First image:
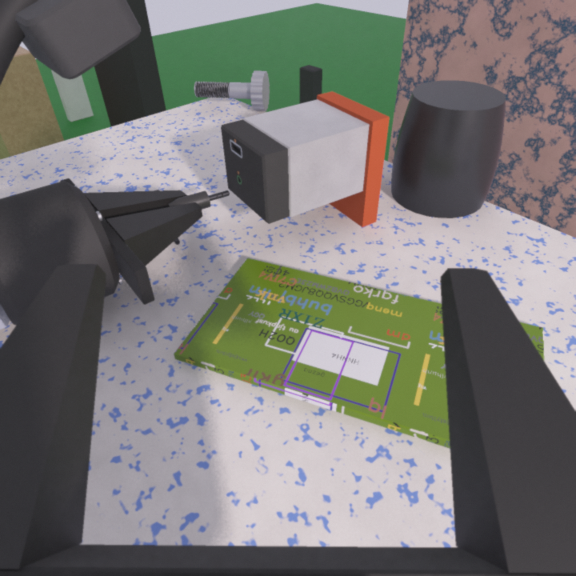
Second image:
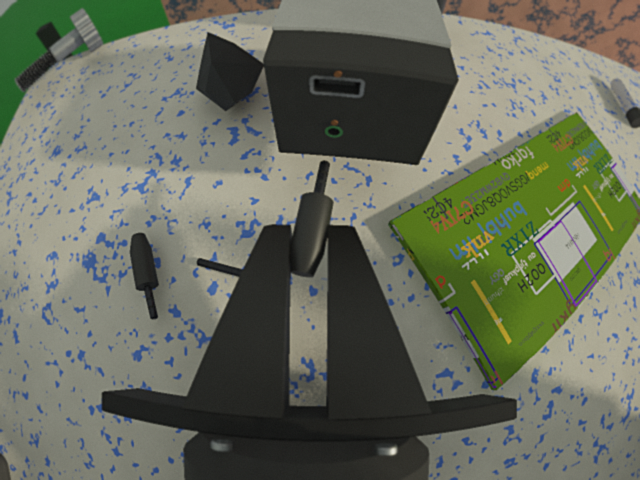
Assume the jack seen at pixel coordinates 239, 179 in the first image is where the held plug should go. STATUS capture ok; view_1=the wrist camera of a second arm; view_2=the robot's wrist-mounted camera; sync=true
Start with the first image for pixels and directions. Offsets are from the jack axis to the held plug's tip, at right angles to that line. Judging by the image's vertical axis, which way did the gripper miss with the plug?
Down
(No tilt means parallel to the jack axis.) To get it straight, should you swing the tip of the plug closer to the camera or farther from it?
farther
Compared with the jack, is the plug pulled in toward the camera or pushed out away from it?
Pushed out
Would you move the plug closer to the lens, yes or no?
Yes
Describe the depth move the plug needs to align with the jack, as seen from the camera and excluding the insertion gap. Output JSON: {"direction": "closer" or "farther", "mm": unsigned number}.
{"direction": "closer", "mm": 5.6}
